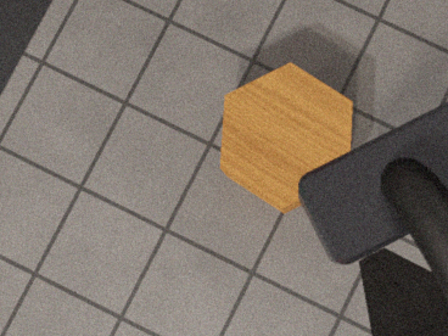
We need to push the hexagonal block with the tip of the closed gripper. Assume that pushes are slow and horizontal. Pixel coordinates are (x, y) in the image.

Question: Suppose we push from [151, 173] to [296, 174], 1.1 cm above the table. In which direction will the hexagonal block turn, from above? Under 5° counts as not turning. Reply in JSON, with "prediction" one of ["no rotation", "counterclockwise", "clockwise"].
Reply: {"prediction": "counterclockwise"}
